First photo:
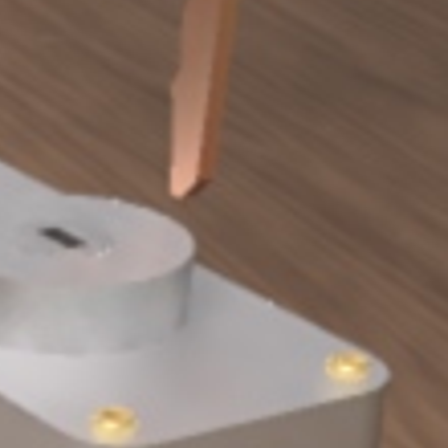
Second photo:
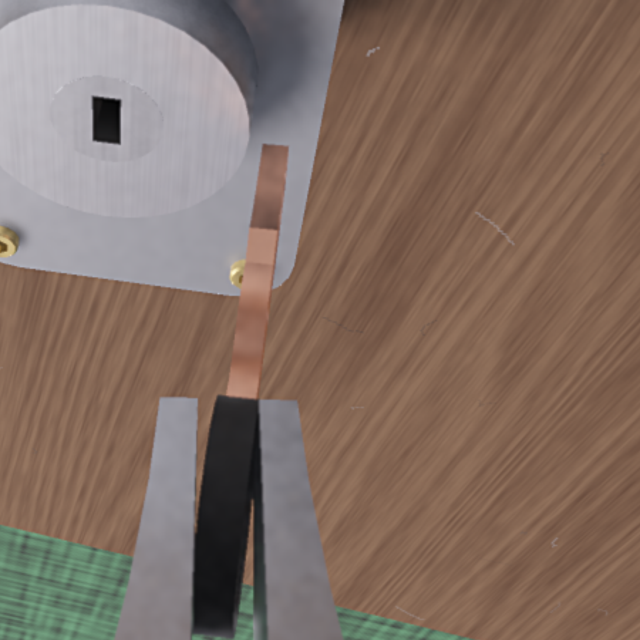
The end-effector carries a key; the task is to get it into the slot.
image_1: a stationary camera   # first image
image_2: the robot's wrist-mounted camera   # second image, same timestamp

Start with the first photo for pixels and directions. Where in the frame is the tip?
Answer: (183, 193)
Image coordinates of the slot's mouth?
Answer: (62, 238)
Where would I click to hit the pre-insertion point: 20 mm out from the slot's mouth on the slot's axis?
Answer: (72, 70)
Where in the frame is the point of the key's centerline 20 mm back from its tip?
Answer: (205, 33)
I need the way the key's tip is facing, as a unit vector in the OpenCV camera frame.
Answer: [-0.09, 0.85, 0.51]
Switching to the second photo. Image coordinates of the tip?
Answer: (275, 150)
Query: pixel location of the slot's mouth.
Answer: (106, 120)
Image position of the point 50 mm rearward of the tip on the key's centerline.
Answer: (214, 602)
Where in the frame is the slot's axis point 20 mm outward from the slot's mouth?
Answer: (72, 263)
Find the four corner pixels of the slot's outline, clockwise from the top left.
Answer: (92, 95), (121, 98), (120, 144), (92, 141)
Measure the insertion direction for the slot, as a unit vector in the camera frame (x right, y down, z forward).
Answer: [0.16, -0.81, 0.56]
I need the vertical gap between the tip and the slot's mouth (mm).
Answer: 2.2 mm
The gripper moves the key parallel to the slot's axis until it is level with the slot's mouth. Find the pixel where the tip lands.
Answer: (277, 135)
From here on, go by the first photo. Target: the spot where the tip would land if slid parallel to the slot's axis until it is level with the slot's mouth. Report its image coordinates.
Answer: (182, 211)
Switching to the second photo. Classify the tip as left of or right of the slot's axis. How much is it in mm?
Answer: right, 18.1 mm
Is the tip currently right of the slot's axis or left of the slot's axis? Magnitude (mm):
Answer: right, 18.1 mm
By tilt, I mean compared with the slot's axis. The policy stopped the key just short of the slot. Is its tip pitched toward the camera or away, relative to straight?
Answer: Its tip is pitched toward the camera.
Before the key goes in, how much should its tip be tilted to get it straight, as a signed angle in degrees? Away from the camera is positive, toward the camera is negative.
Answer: +4.9°
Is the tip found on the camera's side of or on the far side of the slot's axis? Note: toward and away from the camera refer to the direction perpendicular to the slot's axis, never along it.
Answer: camera's side
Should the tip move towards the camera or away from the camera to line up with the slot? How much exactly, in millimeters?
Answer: away, 2.4 mm
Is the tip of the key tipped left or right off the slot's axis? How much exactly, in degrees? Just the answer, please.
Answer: left, 0.4 degrees
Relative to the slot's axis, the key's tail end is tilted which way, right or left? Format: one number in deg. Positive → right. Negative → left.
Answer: 0.4
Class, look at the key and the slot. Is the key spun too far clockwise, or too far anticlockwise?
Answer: anticlockwise
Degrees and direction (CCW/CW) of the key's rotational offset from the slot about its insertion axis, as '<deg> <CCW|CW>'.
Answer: 3.6 CCW
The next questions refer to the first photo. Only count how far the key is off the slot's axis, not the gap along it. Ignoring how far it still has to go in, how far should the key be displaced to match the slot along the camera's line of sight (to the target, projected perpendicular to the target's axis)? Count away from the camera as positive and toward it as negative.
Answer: -11.9 mm
